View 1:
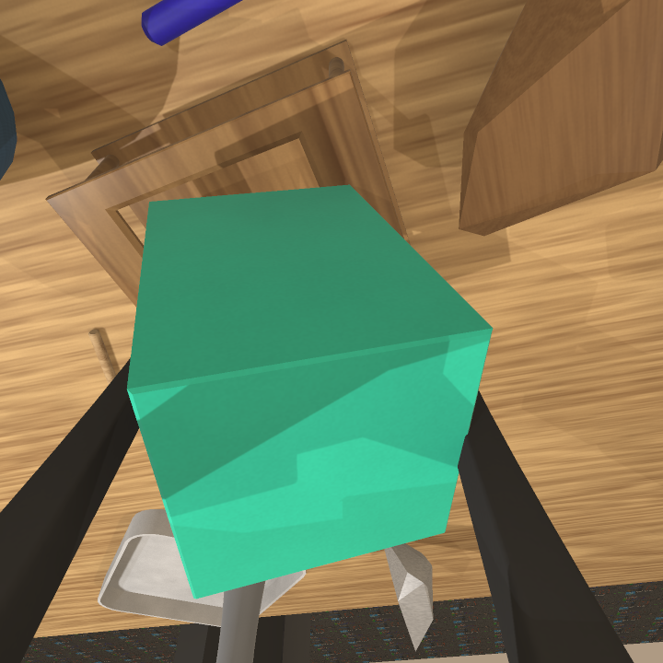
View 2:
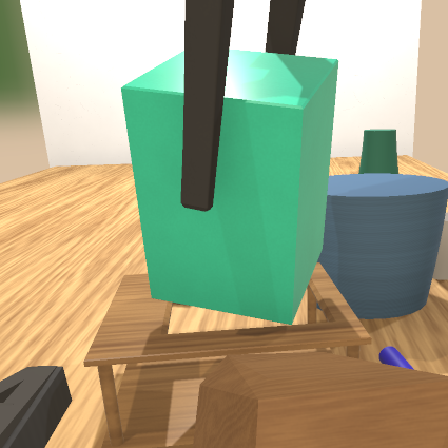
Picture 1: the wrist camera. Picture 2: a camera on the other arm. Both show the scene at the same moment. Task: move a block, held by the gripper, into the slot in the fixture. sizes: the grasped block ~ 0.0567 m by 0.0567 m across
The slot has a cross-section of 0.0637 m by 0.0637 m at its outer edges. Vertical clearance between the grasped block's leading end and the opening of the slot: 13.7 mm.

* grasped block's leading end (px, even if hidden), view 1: (261, 280)
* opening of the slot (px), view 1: (250, 261)
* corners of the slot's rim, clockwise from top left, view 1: (113, 212), (298, 139), (367, 303), (216, 348)
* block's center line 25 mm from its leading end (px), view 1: (275, 321)
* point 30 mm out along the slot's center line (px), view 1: (237, 318)
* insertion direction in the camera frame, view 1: [0.00, -0.67, 0.75]
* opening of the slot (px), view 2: (244, 298)
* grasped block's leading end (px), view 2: (242, 272)
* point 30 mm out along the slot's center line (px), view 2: (240, 231)
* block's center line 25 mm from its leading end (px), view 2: (242, 219)
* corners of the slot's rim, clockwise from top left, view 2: (175, 281), (304, 273), (330, 320), (166, 332)
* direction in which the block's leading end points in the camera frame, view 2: [-0.03, 0.78, 0.62]
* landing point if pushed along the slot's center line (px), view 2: (244, 303)
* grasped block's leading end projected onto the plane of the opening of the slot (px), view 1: (266, 256)
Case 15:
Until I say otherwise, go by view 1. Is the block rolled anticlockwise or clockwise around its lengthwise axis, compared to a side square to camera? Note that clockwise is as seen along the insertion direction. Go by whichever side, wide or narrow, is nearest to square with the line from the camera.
clockwise
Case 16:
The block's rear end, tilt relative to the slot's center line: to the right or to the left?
right
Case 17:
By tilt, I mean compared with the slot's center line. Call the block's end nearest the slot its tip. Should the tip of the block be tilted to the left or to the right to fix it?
The tip should be tilted to the right.
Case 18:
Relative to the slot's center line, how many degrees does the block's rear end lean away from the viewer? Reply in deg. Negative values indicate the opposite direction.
-11.3
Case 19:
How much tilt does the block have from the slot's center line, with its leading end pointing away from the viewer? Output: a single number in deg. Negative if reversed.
11.3
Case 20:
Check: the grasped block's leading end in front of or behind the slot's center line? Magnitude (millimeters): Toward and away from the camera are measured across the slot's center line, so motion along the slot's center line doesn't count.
3.4 mm in front
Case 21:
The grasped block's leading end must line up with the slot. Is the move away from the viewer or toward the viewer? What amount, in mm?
3.4 mm away
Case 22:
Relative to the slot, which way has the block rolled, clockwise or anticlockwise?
clockwise
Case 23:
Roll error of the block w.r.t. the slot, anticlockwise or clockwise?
clockwise
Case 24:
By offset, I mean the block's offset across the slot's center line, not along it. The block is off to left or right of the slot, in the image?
Right
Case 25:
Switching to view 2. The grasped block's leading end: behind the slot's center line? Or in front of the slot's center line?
in front
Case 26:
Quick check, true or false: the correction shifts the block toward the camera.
False
